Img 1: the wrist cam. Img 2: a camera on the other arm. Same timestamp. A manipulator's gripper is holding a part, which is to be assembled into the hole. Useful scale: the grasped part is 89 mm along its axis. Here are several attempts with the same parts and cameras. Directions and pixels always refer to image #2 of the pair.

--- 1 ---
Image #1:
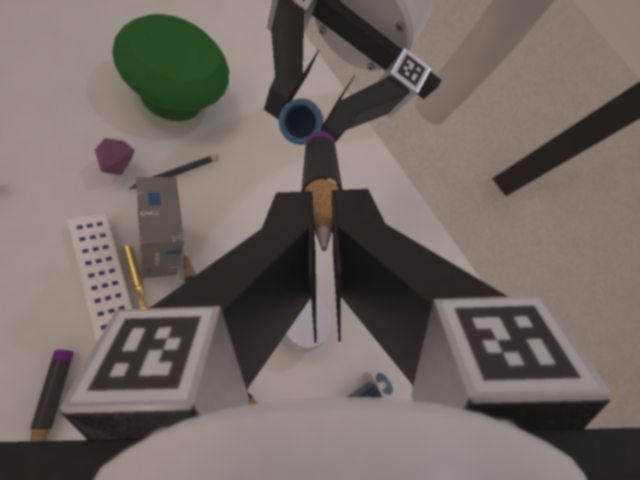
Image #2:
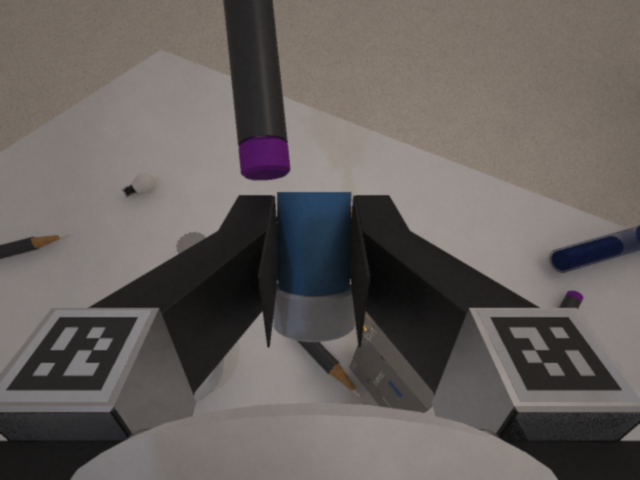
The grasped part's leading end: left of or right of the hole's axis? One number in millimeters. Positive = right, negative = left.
-13.1
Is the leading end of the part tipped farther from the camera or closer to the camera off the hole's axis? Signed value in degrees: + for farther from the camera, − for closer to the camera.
-11
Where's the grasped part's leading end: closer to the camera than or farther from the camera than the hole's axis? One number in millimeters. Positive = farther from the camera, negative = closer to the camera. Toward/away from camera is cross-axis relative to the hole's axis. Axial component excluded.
4.5
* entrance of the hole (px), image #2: (314, 191)

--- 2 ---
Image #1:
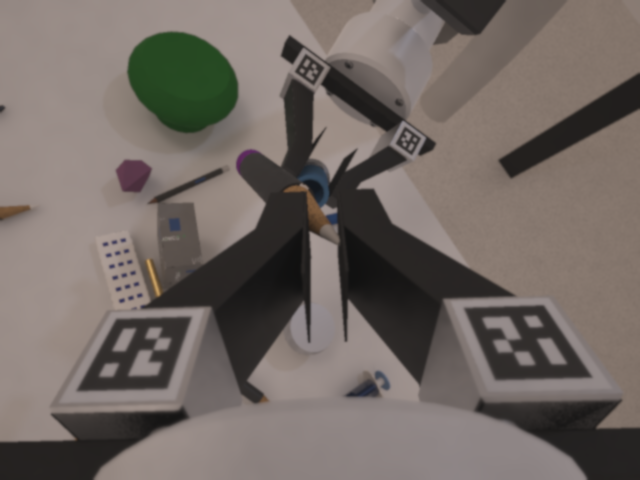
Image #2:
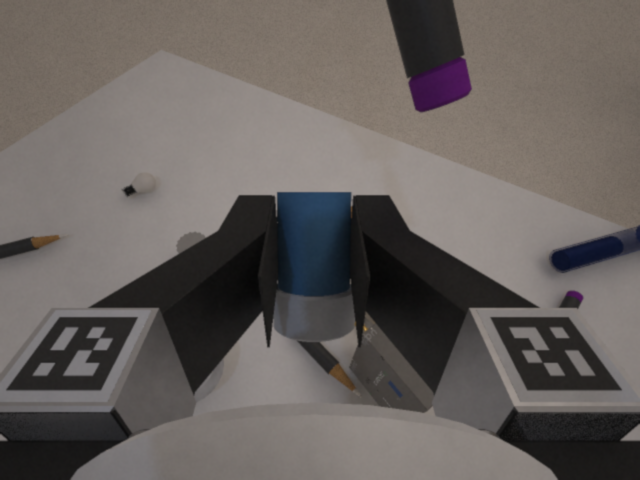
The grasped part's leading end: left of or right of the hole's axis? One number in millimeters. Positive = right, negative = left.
33.0
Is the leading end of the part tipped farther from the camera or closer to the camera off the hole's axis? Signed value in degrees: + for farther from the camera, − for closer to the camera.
15
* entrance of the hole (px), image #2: (314, 191)

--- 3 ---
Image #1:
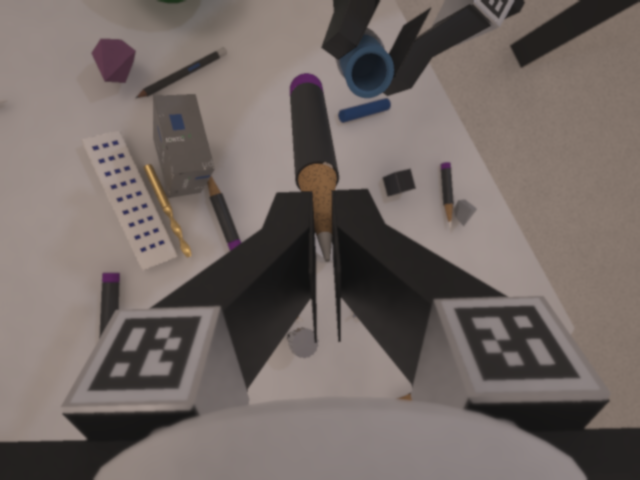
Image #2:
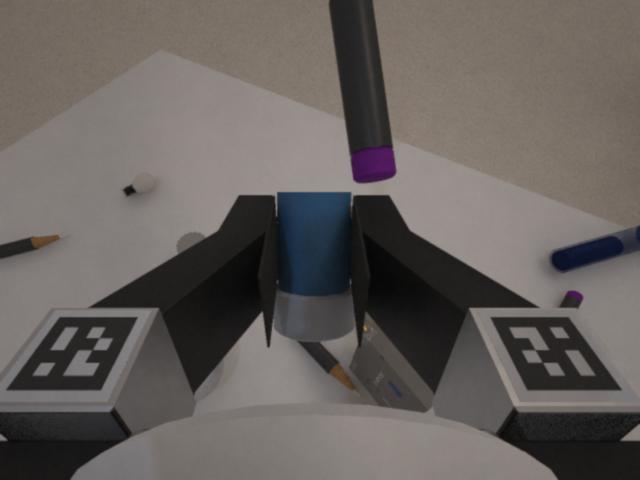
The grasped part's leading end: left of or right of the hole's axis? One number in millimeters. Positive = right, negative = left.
17.9
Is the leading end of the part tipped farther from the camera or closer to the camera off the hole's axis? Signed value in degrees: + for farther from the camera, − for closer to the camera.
-7
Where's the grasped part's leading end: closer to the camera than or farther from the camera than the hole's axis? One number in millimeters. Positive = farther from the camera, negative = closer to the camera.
20.2
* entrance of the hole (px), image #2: (314, 191)
